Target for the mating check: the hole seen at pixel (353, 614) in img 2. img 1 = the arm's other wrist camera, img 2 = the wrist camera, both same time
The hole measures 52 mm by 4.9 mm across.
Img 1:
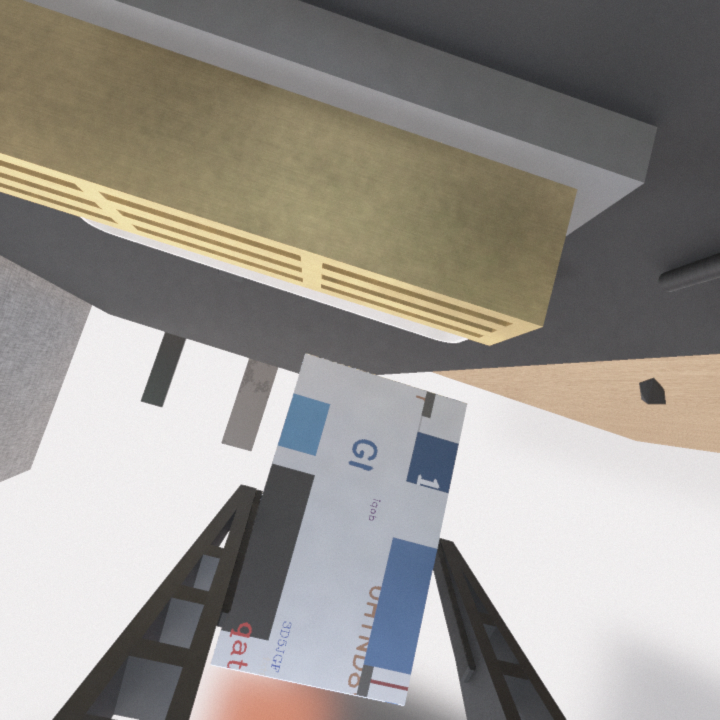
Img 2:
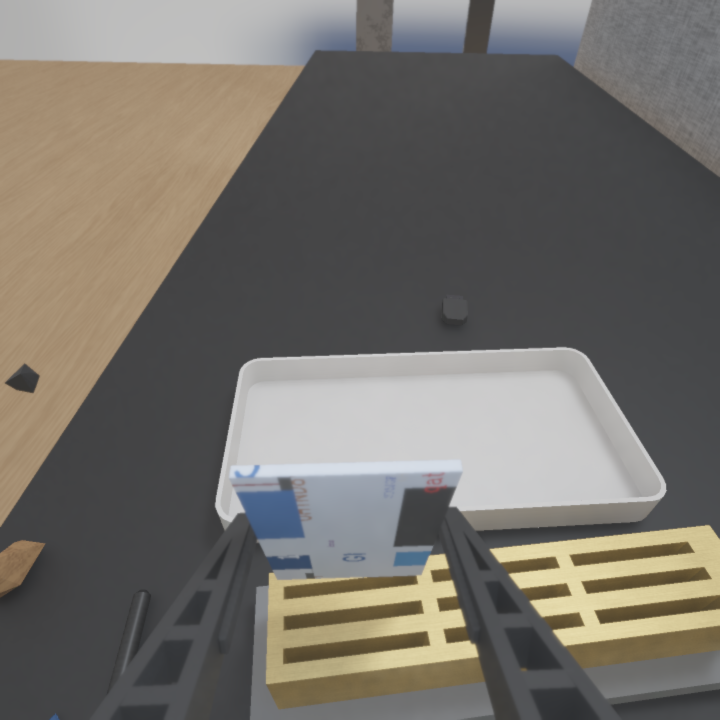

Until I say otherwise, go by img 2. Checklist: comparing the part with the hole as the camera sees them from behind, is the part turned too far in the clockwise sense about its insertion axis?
Yes
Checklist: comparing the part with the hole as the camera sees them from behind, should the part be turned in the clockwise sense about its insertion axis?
No
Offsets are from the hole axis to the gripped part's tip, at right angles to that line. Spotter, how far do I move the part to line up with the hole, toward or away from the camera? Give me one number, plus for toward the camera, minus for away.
+6.1 mm
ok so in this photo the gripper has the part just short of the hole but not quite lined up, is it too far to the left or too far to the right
too far to the left
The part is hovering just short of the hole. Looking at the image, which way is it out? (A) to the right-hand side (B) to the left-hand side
B
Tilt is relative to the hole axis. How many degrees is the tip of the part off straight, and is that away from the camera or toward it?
8°, away from the camera
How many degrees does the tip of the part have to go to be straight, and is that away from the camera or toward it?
8°, toward the camera
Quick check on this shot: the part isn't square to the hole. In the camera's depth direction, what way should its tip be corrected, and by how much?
Toward the camera, 8°
